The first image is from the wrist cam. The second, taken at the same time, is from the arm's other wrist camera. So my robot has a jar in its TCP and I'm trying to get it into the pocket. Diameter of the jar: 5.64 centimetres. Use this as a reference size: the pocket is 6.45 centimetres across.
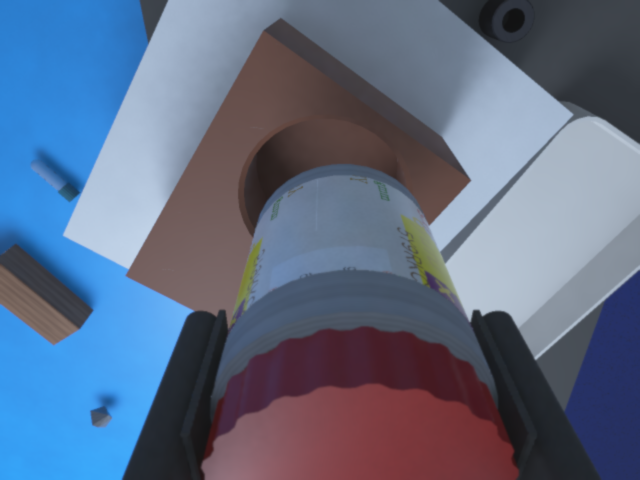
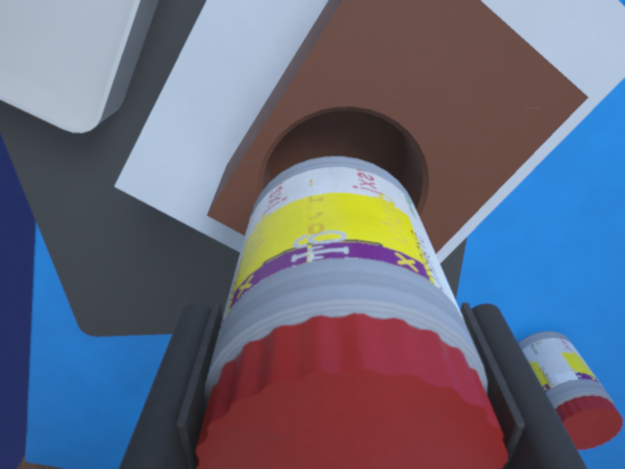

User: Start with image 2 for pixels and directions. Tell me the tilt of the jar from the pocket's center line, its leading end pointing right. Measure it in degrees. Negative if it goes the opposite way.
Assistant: +1.4
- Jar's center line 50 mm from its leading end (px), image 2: [340, 339]
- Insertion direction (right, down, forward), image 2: [-0.03, -0.51, 0.86]
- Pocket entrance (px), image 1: [325, 201]

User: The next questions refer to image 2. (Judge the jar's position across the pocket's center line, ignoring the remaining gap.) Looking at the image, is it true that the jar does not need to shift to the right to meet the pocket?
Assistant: No

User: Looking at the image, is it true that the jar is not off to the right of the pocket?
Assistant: Yes
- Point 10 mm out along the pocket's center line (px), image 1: [324, 213]
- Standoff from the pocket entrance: 30.9 mm
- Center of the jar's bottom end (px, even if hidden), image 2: [333, 233]
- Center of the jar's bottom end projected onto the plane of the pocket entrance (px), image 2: [328, 193]
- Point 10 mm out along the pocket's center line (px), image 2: [345, 204]
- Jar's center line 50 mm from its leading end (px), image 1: [348, 351]
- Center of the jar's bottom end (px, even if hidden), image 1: [340, 241]

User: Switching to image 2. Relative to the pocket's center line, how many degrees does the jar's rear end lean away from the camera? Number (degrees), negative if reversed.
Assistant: -0.6

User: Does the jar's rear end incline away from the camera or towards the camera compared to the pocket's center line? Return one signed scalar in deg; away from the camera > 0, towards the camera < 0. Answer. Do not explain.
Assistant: -0.6
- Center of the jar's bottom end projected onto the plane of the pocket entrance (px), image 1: [340, 201]
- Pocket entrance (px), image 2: [343, 192]
